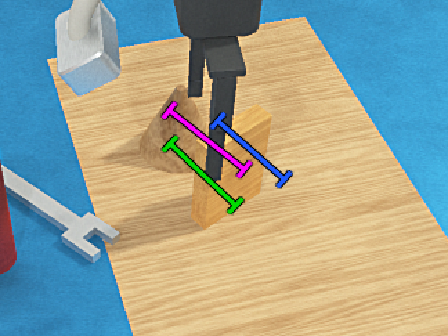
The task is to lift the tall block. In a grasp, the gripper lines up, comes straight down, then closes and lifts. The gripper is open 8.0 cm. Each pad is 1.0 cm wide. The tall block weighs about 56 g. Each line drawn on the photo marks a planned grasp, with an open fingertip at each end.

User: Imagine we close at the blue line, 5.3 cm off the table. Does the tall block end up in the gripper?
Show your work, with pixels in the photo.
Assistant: Open fingertips: [217, 120] and [284, 179]
Way in: clear.
The fingers overlap it by 3.5 cm from their tips.
Width at the pads: 1.6 cm
Once gripped, the pads press on it head-on.
Weight: about 56 g
Center of mass: [230, 168], 2.0 cm horizontally from the middle of where it's gripped
The pads can hold that.
Answer: Yes.
